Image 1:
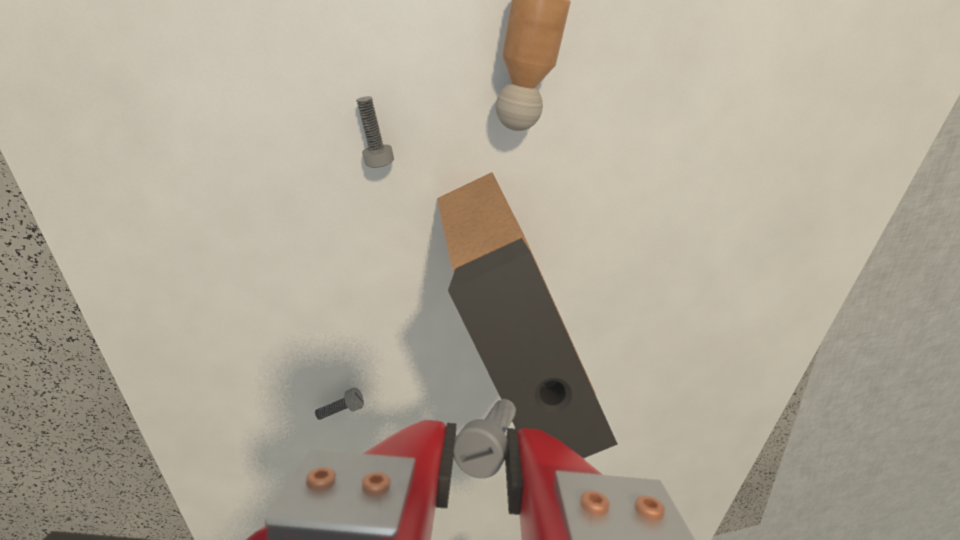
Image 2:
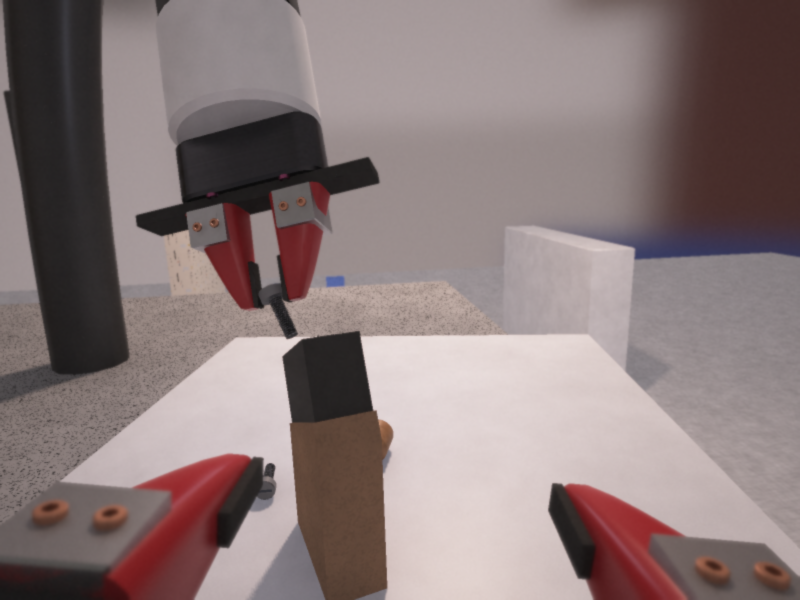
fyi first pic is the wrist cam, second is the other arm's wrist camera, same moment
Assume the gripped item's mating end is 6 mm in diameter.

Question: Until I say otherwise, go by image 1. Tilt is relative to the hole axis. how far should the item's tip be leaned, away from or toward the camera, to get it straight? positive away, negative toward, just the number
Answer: -6°
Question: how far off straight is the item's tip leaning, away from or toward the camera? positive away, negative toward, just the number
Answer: +6°
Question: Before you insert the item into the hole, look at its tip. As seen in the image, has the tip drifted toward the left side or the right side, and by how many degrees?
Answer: The right side, 16 degrees
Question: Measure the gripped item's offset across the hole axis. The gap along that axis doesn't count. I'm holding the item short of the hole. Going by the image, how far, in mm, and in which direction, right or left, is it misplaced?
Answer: 13.2 mm, left
